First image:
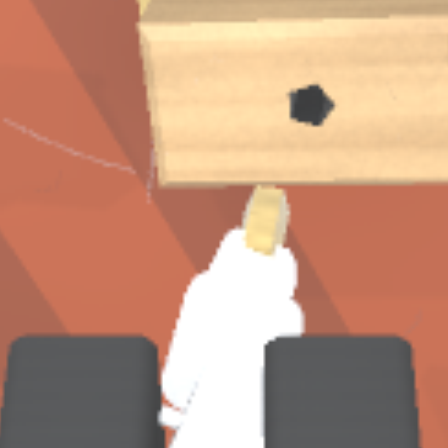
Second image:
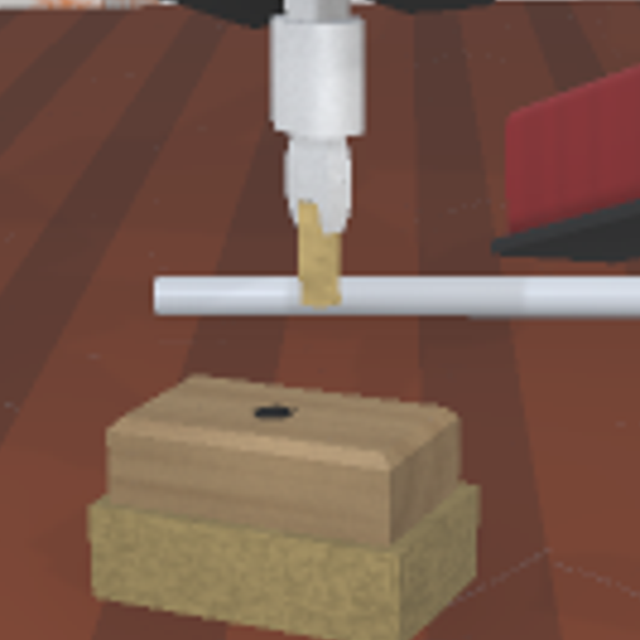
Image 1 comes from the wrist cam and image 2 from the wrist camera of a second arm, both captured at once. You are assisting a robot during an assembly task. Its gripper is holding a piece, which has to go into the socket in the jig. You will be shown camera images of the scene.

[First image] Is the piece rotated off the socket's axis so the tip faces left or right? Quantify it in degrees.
0.0°

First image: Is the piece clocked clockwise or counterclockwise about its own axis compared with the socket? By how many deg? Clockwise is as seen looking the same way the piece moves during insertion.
clockwise, 27.0°

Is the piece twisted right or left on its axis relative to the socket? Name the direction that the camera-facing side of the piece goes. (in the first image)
right

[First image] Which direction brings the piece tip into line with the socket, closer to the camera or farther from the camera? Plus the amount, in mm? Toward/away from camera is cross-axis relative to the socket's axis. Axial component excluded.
closer, 5.3 mm

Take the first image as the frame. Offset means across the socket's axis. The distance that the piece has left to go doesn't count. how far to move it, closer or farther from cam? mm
closer, 5.3 mm

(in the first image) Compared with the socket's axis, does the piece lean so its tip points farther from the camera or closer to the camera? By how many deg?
0.0°

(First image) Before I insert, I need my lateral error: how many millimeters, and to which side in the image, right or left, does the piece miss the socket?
2.0 mm, left

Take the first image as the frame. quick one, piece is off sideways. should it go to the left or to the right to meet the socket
to the right

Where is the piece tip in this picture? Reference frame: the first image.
(268, 202)

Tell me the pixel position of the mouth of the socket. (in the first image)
(310, 105)

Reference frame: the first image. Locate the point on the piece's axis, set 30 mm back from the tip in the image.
(222, 405)

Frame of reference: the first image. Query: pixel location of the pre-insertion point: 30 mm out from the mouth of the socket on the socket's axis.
(276, 275)

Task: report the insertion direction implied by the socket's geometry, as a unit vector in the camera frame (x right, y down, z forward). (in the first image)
[0.13, -0.50, 0.86]

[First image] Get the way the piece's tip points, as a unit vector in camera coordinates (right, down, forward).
[0.13, -0.50, 0.86]

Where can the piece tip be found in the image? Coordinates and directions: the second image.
(319, 302)

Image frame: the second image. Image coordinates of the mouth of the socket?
(273, 412)

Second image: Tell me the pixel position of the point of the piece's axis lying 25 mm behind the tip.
(317, 55)

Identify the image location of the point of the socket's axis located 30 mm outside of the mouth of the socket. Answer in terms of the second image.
(268, 121)

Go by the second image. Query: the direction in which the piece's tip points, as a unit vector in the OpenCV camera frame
[0.03, 0.93, 0.36]

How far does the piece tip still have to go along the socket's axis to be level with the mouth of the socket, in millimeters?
10.8 mm

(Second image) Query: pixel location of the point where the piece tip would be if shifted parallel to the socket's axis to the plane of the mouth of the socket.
(320, 403)

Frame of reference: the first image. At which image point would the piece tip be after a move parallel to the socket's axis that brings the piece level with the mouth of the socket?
(281, 146)

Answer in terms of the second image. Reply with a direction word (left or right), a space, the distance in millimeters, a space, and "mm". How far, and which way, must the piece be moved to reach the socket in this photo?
left 4.9 mm

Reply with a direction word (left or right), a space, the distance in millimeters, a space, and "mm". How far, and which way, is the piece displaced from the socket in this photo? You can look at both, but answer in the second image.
right 4.9 mm
